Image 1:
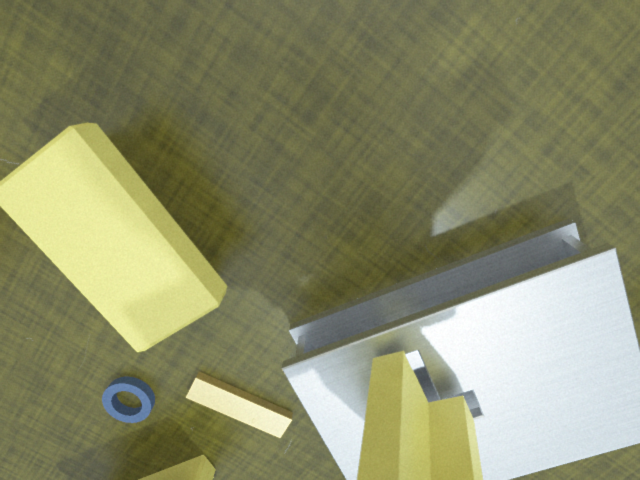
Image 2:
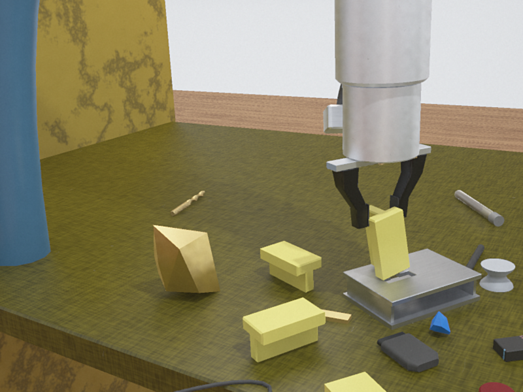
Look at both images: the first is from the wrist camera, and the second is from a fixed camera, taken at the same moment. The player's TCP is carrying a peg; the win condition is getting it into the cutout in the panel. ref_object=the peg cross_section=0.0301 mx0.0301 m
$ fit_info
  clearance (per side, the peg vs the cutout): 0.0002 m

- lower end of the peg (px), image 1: (407, 390)
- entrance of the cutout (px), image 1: (419, 395)
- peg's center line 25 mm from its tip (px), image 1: (405, 463)
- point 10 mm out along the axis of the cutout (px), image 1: (425, 419)
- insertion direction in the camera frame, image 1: [0.04, -0.36, 0.93]
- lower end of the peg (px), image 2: (385, 268)
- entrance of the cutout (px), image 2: (391, 272)
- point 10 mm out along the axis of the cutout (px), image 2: (391, 262)
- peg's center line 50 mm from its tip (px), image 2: (378, 218)
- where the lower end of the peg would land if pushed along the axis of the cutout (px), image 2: (385, 271)
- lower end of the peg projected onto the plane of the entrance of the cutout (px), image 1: (406, 385)
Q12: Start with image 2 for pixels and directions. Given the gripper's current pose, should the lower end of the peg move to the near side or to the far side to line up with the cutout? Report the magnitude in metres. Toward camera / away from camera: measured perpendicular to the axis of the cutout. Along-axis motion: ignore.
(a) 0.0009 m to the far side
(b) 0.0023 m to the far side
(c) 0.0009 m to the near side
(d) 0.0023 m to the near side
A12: d
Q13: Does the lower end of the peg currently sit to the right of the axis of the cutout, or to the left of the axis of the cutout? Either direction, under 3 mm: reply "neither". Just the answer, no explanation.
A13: left
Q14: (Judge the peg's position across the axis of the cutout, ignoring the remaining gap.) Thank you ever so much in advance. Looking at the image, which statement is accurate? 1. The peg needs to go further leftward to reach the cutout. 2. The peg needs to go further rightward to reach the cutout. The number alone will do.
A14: 2
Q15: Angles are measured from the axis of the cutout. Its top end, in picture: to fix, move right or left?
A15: right
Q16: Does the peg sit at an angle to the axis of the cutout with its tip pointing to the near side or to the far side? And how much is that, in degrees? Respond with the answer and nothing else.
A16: far side, 6°
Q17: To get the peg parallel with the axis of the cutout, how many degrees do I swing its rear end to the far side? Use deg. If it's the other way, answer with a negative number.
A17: +6
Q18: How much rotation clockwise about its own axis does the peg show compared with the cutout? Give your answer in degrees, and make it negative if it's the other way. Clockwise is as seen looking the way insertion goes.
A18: -1
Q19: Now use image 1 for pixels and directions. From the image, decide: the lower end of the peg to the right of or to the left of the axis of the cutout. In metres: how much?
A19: left, 0.0033 m
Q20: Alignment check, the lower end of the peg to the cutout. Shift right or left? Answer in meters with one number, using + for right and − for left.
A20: +0.0033
